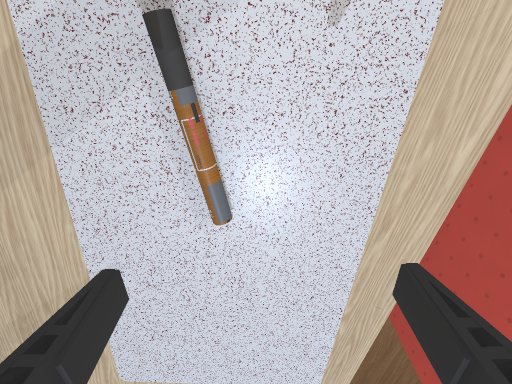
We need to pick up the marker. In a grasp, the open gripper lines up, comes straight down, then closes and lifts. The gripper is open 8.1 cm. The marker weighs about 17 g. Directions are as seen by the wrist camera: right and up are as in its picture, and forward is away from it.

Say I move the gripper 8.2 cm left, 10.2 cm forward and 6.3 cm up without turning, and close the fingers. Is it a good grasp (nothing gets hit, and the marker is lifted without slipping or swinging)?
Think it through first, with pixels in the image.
Open fingertips: [76, 139] and [196, 136]
Their height above the table: 0.9 cm
Way in: a finger hits the marker at [196, 148].
Answer: No.

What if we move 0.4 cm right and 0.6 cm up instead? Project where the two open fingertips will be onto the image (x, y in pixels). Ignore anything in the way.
[137, 265] and [408, 260]

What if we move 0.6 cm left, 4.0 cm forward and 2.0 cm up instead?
[153, 208] and [335, 204]

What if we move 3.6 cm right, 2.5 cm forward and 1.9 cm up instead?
[247, 213] and [454, 209]
